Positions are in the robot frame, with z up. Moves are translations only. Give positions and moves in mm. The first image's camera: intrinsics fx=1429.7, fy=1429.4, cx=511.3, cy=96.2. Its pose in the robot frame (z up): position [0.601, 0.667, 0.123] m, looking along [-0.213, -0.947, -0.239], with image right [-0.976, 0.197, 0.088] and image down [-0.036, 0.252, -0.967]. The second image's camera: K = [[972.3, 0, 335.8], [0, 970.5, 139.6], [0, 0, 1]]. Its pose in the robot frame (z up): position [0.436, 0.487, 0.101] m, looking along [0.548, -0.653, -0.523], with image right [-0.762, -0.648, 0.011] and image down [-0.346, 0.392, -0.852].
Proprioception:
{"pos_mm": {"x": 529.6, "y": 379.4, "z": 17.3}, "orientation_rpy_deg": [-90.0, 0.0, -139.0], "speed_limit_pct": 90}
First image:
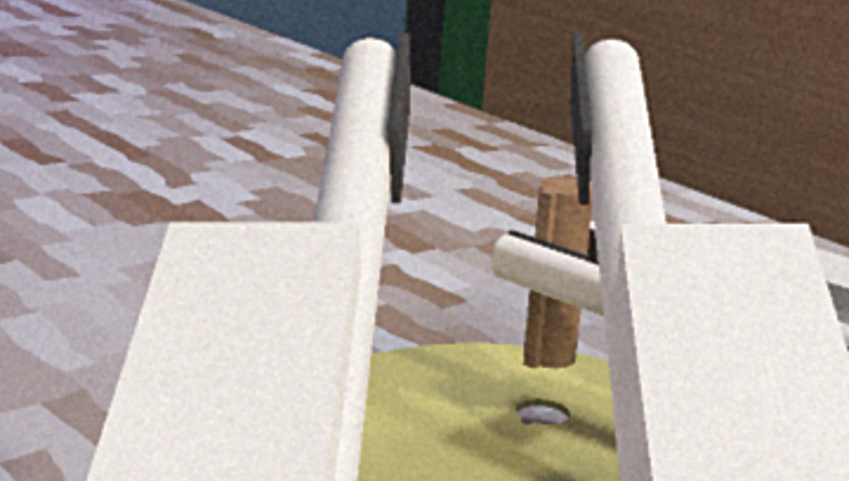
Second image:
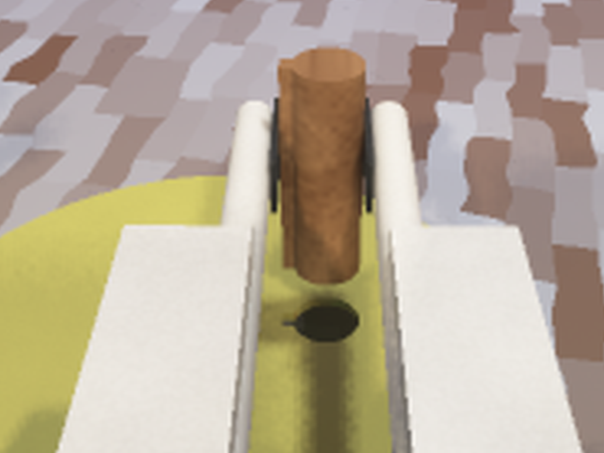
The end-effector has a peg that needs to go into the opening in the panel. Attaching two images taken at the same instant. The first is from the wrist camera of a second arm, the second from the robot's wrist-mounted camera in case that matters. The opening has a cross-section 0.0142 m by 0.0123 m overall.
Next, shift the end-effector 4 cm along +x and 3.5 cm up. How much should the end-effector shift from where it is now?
{"x": 40.0, "y": 0.0, "z": 35.0}
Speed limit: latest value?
90%
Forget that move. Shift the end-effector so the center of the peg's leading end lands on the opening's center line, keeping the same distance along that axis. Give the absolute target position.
{"x": 529.8, "y": 379.3, "z": 17.3}
